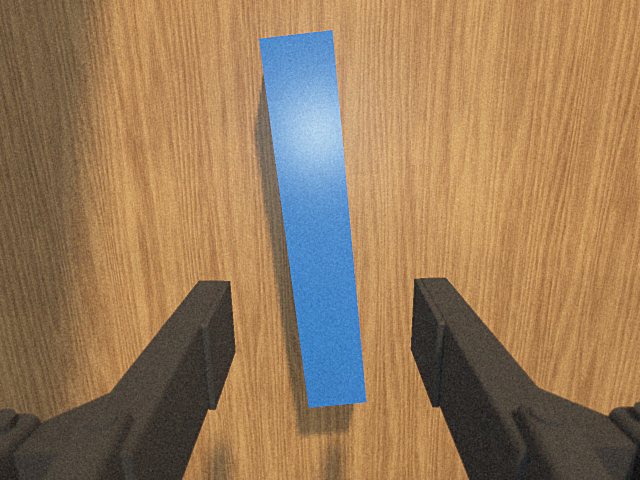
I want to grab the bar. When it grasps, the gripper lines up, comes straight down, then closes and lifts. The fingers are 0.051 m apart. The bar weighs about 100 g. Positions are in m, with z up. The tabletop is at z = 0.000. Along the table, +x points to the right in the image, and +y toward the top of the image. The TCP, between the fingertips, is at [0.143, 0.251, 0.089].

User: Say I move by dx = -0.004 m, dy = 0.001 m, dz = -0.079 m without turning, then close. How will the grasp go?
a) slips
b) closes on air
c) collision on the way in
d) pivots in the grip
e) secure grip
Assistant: e

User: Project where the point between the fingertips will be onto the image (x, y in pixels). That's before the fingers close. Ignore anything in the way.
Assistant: [312, 234]

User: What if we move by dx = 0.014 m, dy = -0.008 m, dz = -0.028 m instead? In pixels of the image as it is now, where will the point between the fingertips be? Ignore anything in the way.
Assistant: [363, 300]

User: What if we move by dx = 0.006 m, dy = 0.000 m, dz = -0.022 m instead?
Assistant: [339, 285]

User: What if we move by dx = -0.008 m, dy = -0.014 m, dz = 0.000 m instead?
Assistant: [296, 359]

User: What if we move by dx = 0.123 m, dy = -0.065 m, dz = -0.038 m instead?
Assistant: [622, 418]

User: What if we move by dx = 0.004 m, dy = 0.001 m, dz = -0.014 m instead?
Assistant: [334, 292]

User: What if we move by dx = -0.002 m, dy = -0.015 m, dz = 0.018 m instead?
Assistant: [314, 399]

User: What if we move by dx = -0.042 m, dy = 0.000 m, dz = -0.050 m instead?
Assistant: [216, 258]
